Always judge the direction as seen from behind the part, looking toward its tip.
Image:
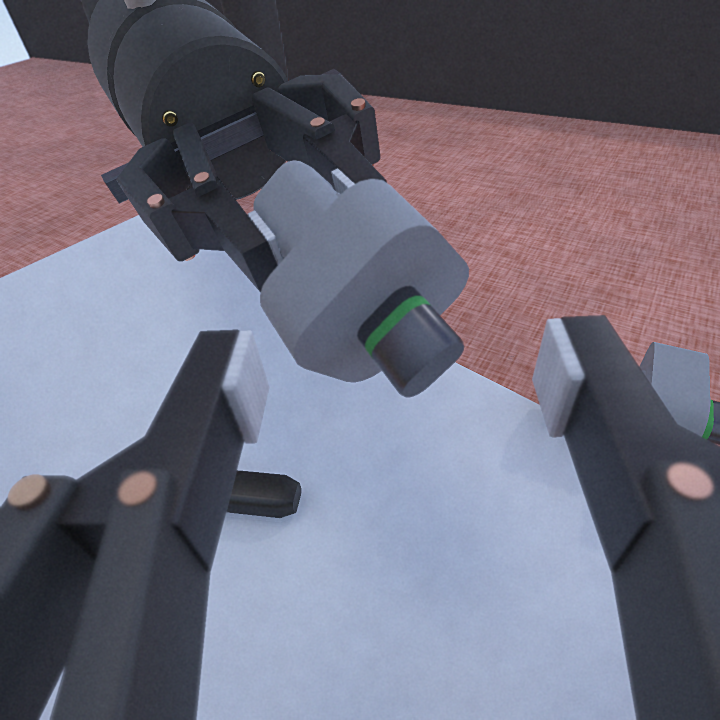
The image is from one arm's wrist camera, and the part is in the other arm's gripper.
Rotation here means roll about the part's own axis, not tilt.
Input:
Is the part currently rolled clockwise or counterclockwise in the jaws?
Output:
clockwise
